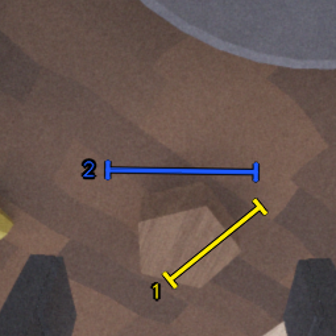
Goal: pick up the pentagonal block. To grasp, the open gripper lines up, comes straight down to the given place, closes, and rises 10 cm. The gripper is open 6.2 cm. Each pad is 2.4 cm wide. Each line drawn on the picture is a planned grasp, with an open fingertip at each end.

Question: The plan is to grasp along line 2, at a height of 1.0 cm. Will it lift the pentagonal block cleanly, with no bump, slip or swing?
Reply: No
